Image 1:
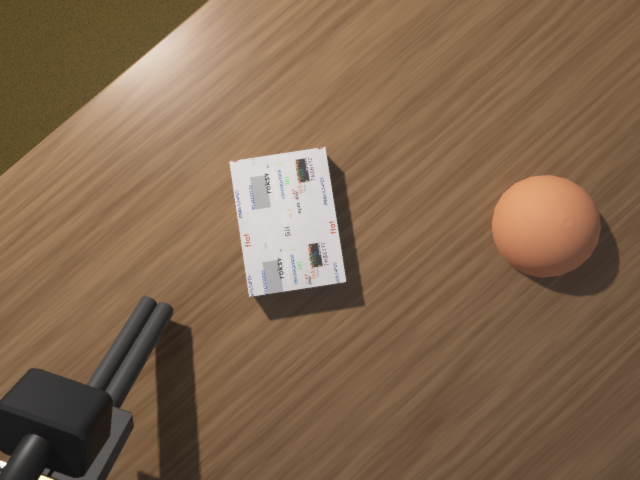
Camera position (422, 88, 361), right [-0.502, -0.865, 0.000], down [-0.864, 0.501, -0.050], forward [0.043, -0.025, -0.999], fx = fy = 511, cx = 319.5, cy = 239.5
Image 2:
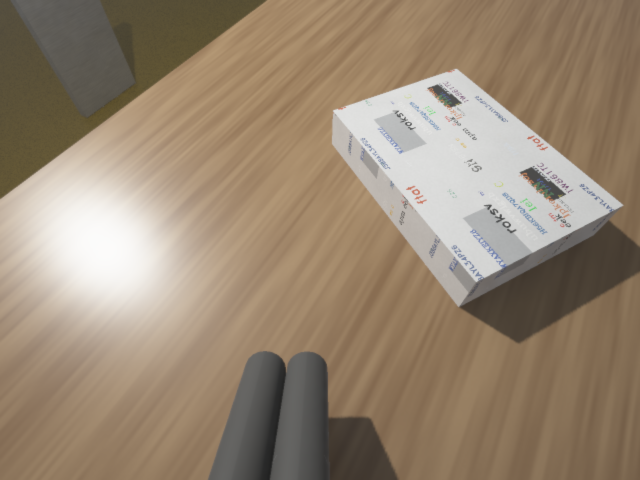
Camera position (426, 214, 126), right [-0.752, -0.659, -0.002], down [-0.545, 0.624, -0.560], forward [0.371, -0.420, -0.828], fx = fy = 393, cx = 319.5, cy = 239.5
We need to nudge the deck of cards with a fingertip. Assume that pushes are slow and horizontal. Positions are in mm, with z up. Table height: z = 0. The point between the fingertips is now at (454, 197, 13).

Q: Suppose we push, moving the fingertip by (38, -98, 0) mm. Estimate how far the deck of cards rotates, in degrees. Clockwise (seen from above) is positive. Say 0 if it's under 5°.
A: 27
